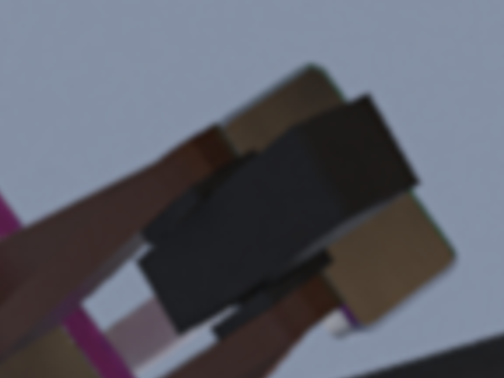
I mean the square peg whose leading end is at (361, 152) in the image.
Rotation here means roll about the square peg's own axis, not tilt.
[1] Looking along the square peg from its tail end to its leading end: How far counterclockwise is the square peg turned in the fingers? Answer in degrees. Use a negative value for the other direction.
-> 6
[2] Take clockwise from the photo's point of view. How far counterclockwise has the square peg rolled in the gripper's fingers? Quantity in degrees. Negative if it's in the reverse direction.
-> -6
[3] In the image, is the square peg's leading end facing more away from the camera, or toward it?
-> toward
